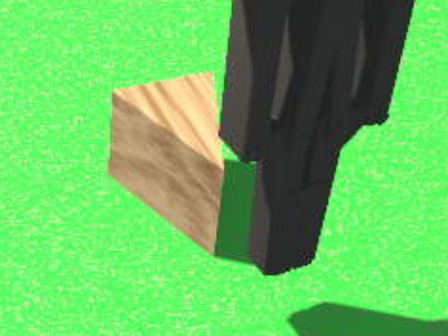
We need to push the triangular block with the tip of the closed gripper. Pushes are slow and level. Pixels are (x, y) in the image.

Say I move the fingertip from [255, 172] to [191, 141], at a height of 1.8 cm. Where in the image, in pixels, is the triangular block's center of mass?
[178, 152]

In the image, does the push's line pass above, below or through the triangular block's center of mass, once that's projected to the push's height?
Above it

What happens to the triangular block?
It slides, and turns counterclockwise by about 20° (seen from above).
